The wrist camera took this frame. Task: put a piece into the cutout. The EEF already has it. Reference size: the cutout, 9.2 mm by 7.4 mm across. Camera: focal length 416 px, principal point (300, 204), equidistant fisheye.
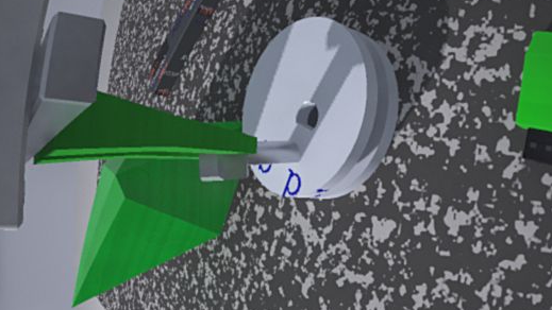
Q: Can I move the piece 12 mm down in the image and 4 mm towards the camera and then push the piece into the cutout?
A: No. That move goes the wrong way. Tilt the piece's tail end 7.2 degrees up in the image, pivoting on its tip. Turn it 27.0 degrees clockwise, as seen from its tail end. Shift the piece 12 mm up in the image and 4 mm towards the camera. Then guide it straight in.
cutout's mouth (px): (306, 117)
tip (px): (290, 154)
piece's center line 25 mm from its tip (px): (216, 157)
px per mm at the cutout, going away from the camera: 2.3
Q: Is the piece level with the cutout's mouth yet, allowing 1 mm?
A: yes
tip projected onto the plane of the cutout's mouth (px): (291, 155)
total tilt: 7.3 degrees
